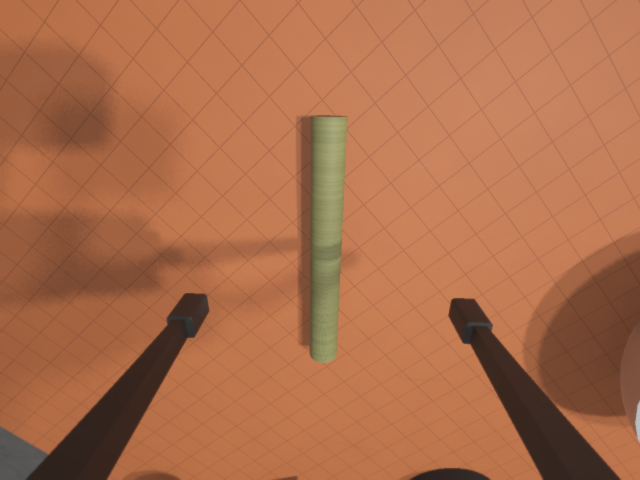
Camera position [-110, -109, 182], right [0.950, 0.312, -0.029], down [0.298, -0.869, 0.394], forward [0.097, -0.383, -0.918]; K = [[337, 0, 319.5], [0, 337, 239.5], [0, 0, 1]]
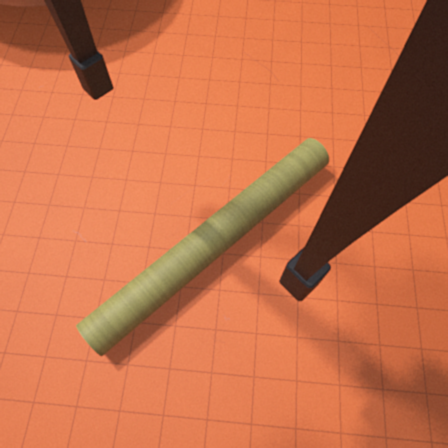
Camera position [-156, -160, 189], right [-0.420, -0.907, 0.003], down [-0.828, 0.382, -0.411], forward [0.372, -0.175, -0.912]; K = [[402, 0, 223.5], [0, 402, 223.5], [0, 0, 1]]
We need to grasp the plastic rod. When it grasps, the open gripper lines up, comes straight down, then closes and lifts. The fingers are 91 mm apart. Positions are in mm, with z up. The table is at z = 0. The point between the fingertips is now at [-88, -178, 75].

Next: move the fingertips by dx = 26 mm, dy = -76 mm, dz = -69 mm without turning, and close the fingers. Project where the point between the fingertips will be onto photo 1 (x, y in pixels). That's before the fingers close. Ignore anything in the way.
[328, 348]

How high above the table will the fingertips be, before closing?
6 mm

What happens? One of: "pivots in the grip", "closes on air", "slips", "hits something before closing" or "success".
success
